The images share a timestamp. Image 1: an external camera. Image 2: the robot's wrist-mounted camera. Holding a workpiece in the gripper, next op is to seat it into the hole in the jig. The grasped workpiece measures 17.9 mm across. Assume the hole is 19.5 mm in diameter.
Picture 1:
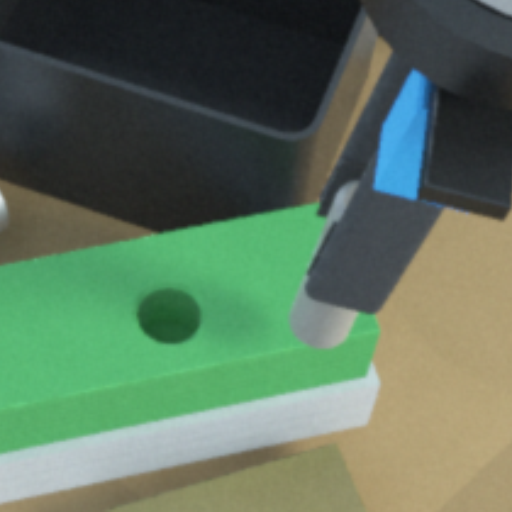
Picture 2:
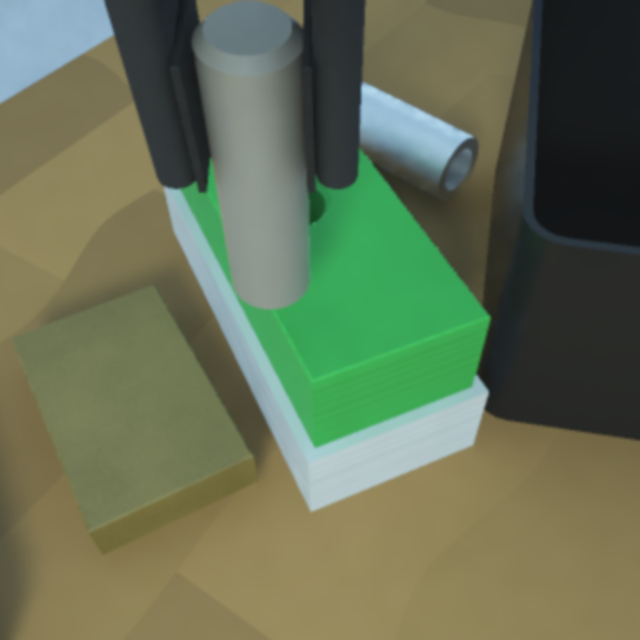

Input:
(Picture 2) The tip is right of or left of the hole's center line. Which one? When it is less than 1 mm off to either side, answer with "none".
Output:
Left
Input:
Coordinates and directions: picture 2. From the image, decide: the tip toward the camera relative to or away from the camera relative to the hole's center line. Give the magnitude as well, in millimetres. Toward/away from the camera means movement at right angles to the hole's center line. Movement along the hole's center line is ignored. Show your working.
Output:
Picture 2: tip at [272, 283], hole at [291, 201]
Picture 1: tip at [317, 324], hole at [169, 313]
Let g be the gap along the axis, d the offset away from picture 2's camera, and s the offset to the right in picture 2
s ≈ -6.4 mm
In picture 2 it looks -18.1 mm out along the axis: 0.77 g + 0.64 d + 0.01 s = -18.1
In picture 1 it looks 43.0 mm across the axis (right is positive): -1.0 d + 0.01 s = 43.0
Solving: g = 12.4 mm, d = -43.1 mm
Answer: 43.1 mm toward
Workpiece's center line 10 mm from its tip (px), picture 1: [325, 307]
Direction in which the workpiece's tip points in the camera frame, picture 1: [-0.10, 0.48, 0.87]
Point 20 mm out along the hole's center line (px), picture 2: [287, 139]
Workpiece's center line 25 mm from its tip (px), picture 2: [264, 205]
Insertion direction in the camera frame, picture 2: [-0.01, 0.57, 0.82]
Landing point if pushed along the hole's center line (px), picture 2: [275, 318]
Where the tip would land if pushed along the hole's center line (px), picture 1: [312, 345]
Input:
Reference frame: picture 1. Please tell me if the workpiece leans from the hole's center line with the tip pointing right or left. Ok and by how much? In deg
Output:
5° left
